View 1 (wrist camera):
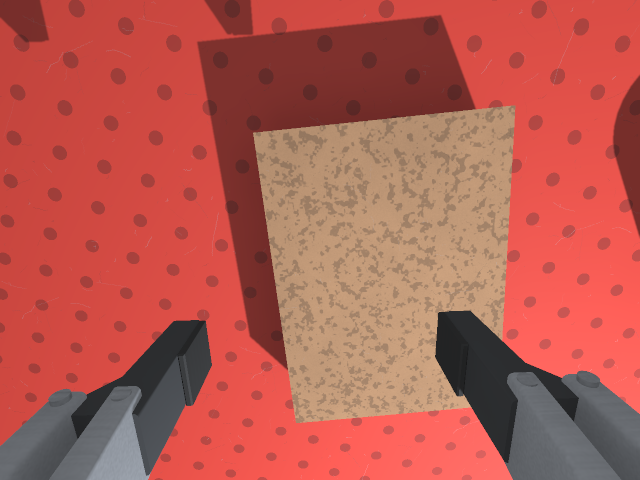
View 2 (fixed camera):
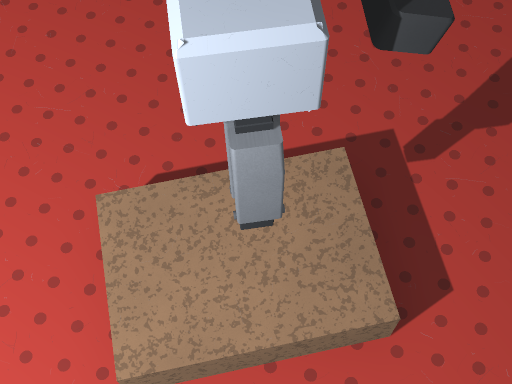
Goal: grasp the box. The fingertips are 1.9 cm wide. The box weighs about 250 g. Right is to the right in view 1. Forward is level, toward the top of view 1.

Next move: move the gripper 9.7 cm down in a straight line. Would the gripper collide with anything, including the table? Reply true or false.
true
